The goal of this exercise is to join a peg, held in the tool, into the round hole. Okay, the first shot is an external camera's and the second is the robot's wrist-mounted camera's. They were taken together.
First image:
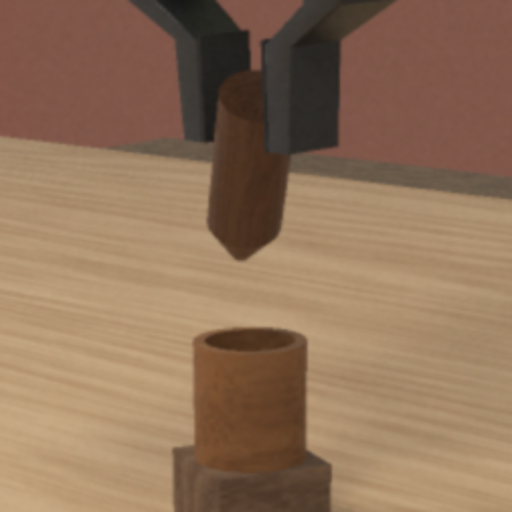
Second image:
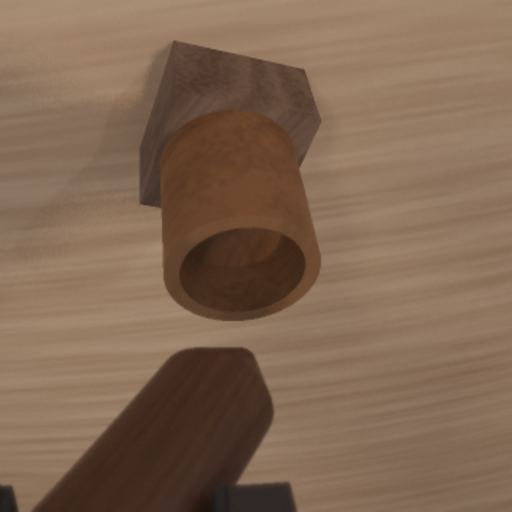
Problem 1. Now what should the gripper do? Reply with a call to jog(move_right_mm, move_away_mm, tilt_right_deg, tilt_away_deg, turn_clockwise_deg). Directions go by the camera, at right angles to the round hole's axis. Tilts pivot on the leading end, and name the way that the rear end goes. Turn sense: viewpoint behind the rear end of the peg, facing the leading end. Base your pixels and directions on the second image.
jog(1.7, 5.3, 25, 22, 0)

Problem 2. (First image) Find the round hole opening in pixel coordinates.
(249, 340)

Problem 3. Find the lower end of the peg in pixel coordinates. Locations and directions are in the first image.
(240, 255)

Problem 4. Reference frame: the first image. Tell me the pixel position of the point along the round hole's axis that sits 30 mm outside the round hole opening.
(249, 224)

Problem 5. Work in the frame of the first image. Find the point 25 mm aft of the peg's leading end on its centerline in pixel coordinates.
(249, 180)

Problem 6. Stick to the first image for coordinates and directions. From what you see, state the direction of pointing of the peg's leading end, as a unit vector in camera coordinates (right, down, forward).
[-0.04, 0.62, 0.78]

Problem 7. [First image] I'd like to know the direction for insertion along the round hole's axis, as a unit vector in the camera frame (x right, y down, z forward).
[0.03, 0.95, 0.32]

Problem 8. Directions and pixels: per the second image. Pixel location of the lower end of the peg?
(243, 358)

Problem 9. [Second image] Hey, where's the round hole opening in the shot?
(242, 272)

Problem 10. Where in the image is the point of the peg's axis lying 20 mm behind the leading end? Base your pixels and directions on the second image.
(189, 434)

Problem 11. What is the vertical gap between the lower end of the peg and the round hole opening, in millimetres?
23.3

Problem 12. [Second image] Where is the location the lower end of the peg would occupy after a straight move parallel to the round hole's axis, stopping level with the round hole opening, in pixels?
(231, 254)

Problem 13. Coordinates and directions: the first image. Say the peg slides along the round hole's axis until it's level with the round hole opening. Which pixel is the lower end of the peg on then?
(241, 345)
